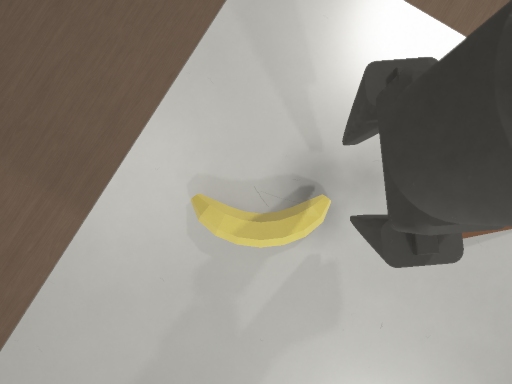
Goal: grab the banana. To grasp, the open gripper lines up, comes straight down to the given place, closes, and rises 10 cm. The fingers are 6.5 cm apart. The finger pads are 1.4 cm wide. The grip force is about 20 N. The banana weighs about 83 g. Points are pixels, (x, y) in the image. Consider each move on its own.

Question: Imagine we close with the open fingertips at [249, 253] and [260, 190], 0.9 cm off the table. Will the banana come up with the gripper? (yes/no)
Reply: yes

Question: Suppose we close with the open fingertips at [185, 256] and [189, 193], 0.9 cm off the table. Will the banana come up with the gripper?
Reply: No.

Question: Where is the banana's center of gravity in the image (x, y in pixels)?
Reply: [260, 222]
